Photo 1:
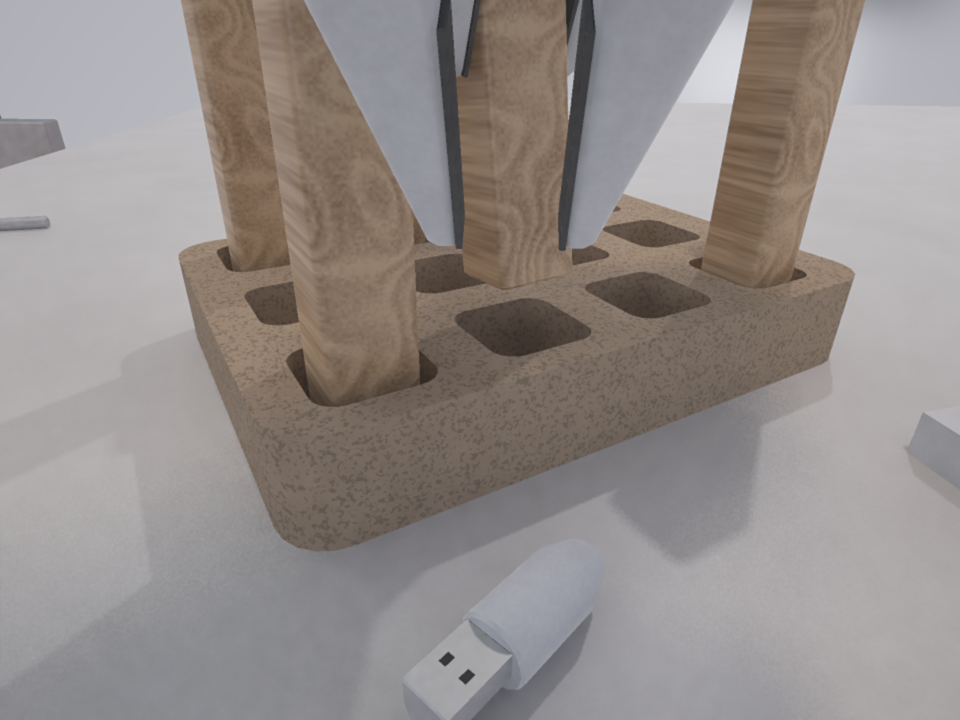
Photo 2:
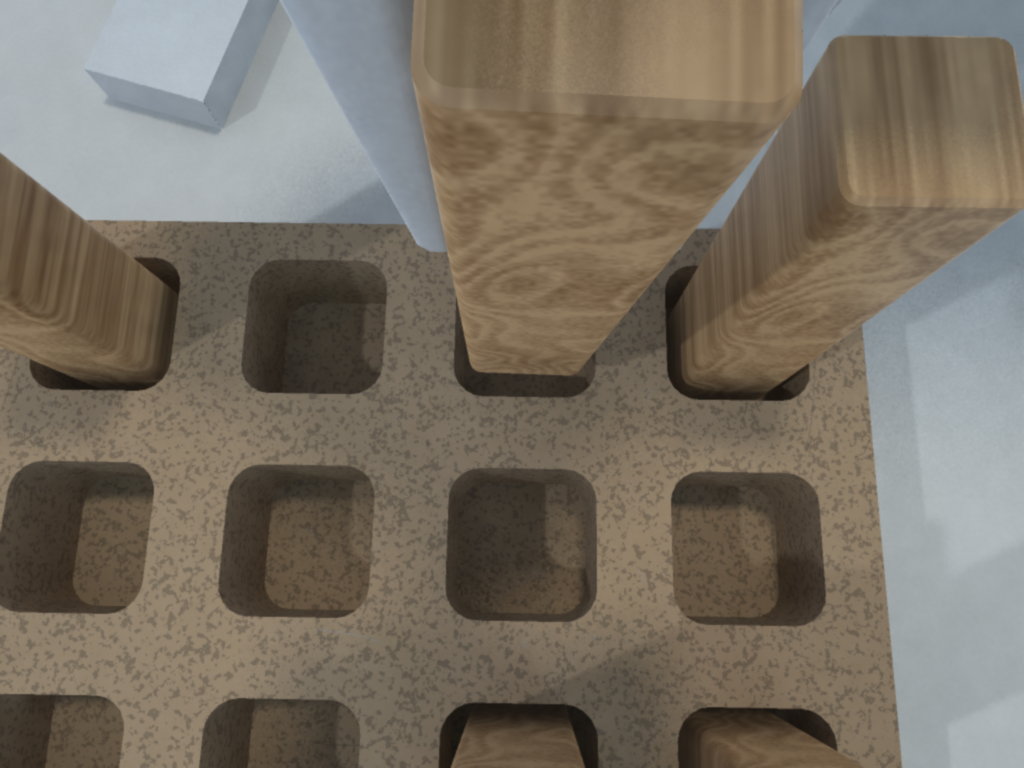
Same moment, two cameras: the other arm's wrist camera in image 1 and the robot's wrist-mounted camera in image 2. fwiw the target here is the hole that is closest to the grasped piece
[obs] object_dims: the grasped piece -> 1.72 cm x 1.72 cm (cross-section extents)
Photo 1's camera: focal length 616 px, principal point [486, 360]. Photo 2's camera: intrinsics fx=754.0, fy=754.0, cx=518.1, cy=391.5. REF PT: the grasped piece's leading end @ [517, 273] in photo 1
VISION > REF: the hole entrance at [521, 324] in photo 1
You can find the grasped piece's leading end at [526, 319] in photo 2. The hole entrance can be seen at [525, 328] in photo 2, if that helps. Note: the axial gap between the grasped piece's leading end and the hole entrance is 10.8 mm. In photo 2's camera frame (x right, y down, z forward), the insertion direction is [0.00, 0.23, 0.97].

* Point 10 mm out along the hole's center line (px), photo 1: [523, 280]
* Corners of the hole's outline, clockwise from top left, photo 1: [445, 315], [535, 295], [601, 334], [503, 361]
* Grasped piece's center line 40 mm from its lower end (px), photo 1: [503, 58]
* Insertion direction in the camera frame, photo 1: [-0.01, 0.88, 0.48]
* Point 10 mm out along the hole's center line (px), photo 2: [525, 308]
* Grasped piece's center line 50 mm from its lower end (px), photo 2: [551, 205]
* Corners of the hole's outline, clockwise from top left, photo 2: [457, 261], [595, 263], [595, 398], [452, 395]
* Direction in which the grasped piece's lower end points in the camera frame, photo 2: [-0.03, 0.11, 0.99]
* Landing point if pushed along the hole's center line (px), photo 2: [526, 340]
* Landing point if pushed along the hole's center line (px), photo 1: [515, 321]
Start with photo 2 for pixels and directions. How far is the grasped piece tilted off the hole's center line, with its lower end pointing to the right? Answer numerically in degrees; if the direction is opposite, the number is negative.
-2
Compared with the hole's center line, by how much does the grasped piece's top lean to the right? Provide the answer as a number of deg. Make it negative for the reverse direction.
2
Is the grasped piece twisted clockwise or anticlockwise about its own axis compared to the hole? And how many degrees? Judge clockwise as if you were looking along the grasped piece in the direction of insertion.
Clockwise, 1°
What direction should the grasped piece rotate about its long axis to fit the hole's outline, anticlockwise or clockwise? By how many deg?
Anticlockwise, 1°
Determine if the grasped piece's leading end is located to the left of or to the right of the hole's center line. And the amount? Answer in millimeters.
0 mm
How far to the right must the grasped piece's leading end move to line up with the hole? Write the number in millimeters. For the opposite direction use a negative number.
0
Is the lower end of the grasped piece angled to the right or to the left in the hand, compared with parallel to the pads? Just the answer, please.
Left
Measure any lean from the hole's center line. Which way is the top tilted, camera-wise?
Toward the camera.
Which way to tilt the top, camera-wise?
Away from the camera.
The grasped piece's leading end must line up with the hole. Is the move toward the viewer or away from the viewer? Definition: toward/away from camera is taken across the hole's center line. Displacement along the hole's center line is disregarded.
Away
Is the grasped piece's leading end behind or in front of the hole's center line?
In front
